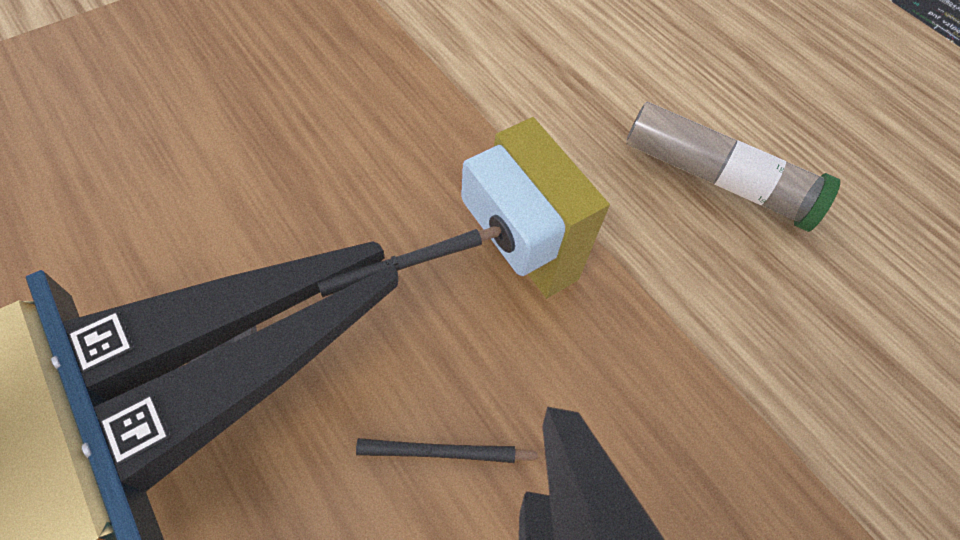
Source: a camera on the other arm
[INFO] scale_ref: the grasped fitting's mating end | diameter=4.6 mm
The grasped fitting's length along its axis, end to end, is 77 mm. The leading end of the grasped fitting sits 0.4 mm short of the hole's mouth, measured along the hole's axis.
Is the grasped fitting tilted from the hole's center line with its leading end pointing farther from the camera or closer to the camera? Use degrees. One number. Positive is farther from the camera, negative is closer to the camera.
-3
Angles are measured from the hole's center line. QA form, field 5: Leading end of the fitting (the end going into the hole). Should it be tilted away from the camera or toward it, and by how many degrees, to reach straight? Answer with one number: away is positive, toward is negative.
3°
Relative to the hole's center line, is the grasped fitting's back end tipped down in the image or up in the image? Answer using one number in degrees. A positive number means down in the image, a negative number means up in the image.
-9
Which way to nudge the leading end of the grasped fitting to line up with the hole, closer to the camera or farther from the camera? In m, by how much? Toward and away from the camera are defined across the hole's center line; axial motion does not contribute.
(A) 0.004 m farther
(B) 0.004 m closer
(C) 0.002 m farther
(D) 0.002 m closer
A
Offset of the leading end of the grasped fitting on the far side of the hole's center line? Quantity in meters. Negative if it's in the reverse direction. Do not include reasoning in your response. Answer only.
-0.004
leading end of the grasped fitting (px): (499, 230)
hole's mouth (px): (499, 235)
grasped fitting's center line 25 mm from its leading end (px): (444, 248)
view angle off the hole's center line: 69°
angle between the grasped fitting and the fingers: 9°
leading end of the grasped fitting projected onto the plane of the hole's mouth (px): (500, 229)
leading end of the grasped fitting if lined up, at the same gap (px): (499, 235)
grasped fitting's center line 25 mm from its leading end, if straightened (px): (449, 256)
